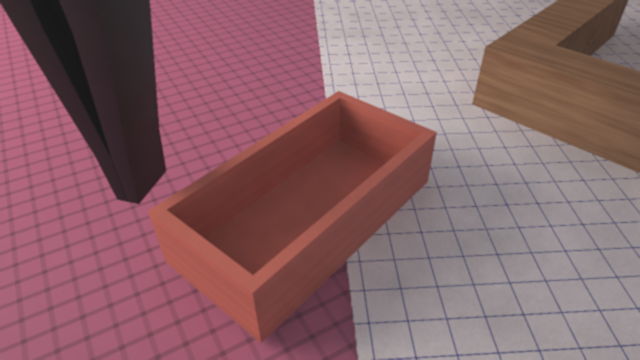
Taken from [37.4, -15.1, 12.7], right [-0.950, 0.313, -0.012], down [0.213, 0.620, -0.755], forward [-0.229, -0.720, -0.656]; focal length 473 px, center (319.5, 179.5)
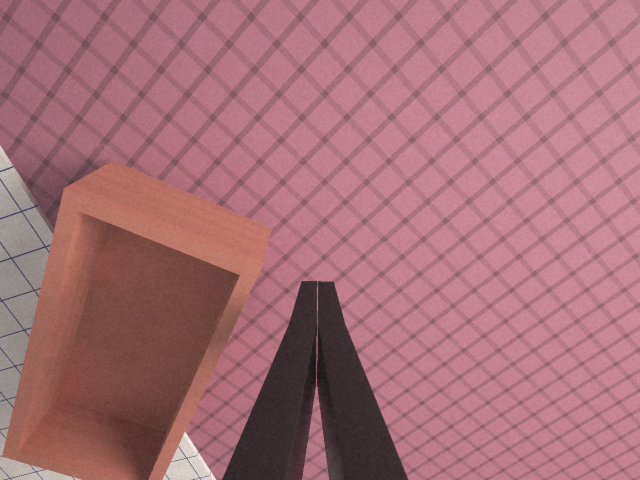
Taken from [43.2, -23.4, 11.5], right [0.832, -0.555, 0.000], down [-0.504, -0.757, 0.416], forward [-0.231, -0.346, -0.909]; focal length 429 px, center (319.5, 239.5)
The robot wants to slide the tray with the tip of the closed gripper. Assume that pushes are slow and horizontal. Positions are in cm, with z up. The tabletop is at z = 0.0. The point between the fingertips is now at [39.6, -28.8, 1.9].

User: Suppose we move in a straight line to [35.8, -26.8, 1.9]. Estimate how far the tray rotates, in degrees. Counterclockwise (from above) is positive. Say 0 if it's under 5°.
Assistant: 23

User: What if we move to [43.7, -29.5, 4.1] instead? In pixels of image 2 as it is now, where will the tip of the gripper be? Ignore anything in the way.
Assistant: [503, 302]

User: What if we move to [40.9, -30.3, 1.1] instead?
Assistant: [385, 311]

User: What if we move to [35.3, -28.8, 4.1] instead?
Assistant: [172, 442]

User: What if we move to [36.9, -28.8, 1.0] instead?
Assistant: [243, 336]

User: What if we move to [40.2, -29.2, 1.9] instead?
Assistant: [346, 311]
